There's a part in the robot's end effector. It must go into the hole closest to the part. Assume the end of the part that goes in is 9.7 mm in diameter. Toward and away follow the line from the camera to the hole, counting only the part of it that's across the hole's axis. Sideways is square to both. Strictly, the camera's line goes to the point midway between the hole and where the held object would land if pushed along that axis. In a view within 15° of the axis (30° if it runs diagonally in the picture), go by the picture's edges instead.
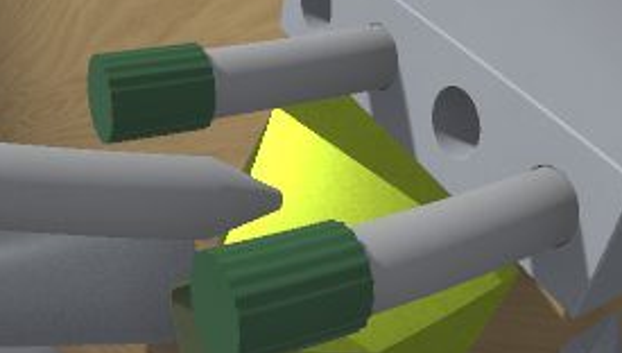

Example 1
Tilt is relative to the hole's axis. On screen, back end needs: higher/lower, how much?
Lower, 12°
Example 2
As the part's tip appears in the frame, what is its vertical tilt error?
Tip tilted down
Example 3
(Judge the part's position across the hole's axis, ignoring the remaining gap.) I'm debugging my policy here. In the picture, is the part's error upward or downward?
Downward
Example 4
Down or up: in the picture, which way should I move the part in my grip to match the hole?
up
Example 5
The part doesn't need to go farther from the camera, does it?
Yes, it does.
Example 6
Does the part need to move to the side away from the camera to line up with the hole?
Yes
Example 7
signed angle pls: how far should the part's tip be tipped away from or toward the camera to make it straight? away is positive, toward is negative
+4°
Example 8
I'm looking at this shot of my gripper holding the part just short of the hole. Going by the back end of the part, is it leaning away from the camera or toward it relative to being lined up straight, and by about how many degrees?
Away from the camera, 4°
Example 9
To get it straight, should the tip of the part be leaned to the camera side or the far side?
Lean it 4° to the far side.
